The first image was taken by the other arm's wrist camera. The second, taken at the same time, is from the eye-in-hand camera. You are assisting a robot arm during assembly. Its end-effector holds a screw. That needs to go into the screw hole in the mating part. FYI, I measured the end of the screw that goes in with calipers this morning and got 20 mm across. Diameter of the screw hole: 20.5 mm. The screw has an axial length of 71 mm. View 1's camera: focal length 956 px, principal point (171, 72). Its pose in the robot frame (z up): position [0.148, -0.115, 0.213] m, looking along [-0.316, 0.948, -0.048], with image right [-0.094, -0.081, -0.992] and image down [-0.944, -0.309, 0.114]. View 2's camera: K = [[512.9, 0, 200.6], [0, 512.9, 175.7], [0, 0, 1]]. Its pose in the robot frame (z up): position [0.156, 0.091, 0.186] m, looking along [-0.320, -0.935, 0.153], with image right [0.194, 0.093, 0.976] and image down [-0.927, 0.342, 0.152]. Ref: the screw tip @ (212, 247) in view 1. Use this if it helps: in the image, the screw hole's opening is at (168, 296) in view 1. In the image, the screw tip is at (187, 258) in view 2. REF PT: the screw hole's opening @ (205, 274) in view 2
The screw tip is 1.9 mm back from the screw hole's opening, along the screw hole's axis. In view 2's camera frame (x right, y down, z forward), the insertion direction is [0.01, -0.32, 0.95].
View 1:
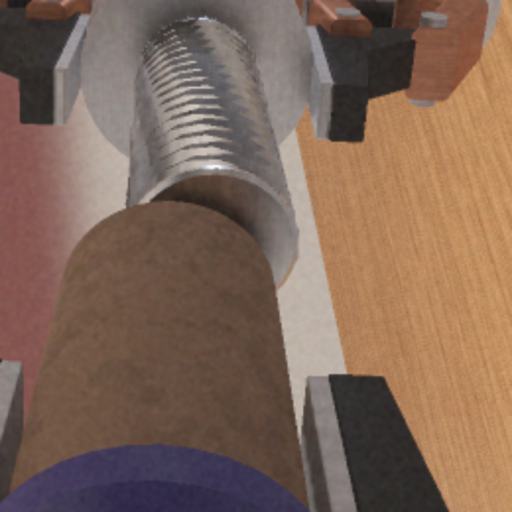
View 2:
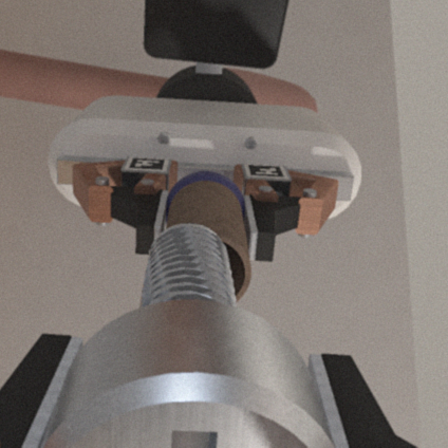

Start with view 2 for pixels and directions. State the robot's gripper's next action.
Tilt the screw's back end 3 deg away from the camera, pivoting on its tip. Shift the screw 4 mm right and 5 mm away from the camera. Then push it straight in.
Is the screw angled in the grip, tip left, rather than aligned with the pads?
yes
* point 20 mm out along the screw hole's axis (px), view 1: (172, 213)
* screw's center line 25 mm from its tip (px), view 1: (203, 148)
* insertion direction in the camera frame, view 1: [-0.02, 0.32, -0.95]
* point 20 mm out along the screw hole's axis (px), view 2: (205, 320)
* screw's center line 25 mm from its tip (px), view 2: (188, 312)
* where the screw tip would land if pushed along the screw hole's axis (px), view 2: (188, 254)
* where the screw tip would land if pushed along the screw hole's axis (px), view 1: (212, 256)
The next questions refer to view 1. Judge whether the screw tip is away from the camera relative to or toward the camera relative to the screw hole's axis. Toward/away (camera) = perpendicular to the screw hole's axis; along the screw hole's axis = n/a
toward
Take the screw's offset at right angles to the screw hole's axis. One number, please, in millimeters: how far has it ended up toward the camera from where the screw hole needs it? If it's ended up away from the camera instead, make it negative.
+5 mm
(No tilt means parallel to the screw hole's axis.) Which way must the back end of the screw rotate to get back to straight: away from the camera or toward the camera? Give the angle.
Away from the camera, 3°
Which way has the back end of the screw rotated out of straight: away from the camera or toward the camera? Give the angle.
Toward the camera, 3°
